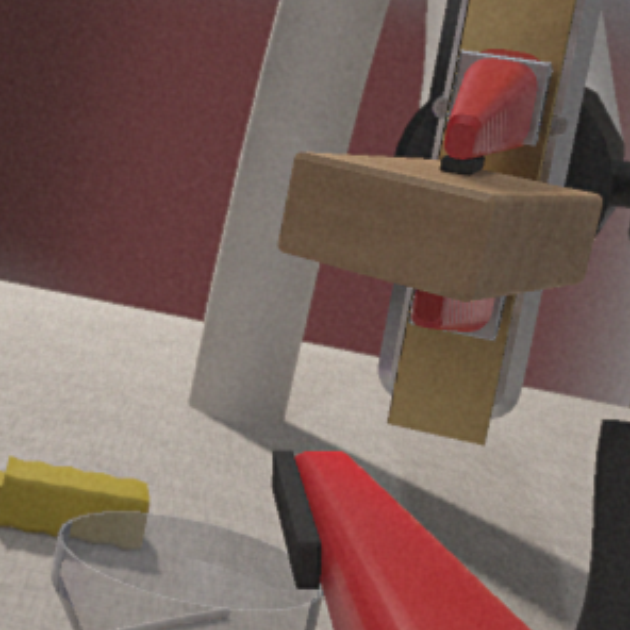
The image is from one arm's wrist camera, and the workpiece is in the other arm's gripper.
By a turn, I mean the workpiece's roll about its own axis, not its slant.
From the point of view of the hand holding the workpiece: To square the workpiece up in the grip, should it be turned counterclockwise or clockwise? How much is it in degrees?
1° clockwise
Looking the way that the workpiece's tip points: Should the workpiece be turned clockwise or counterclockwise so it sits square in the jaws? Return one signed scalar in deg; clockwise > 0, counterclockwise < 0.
1
